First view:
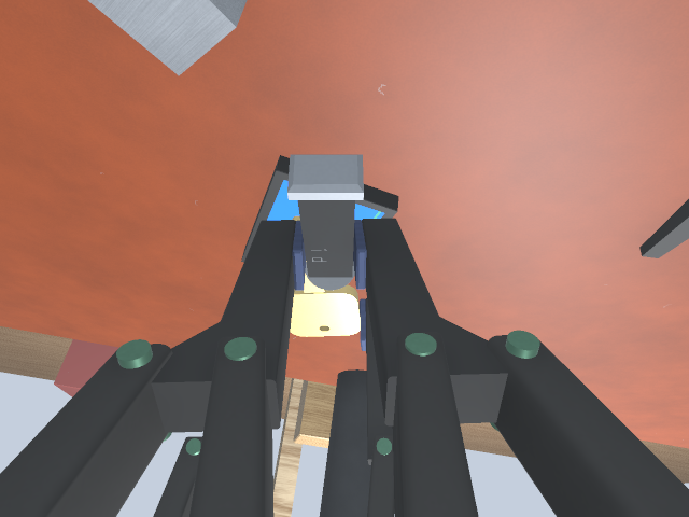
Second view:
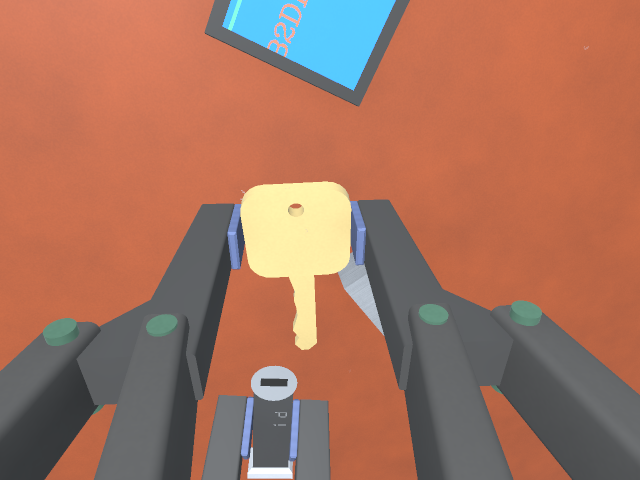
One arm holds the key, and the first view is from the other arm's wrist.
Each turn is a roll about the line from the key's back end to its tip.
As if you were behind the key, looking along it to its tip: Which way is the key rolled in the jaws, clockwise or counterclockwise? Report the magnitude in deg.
0 deg
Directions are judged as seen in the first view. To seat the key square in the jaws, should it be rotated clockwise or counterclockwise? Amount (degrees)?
0 deg
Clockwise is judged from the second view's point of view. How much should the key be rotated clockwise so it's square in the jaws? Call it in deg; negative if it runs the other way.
0
